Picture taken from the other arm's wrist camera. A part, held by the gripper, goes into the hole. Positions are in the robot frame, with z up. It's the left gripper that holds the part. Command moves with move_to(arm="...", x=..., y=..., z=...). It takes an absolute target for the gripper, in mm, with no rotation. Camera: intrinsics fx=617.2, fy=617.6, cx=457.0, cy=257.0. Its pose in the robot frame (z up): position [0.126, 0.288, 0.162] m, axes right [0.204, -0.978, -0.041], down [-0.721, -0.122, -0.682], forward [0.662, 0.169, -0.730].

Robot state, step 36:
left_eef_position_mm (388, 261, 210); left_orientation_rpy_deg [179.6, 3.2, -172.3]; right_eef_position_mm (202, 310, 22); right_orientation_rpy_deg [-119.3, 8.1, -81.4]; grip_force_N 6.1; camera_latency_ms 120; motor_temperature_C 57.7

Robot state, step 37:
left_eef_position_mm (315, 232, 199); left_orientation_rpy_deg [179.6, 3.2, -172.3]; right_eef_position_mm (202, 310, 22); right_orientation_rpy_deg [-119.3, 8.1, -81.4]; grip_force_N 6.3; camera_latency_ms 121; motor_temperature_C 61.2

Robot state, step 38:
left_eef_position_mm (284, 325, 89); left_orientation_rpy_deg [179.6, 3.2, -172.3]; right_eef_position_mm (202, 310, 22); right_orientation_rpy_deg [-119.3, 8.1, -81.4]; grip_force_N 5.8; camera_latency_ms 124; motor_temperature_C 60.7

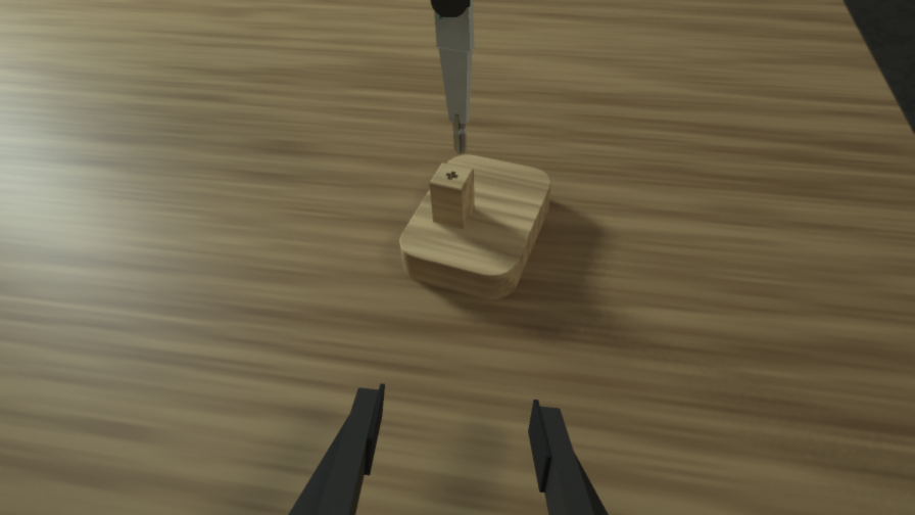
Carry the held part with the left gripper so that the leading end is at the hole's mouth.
move_to(arm="left", x=284, y=329, z=79)
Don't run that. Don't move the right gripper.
move_to(arm="right", x=202, y=310, z=22)
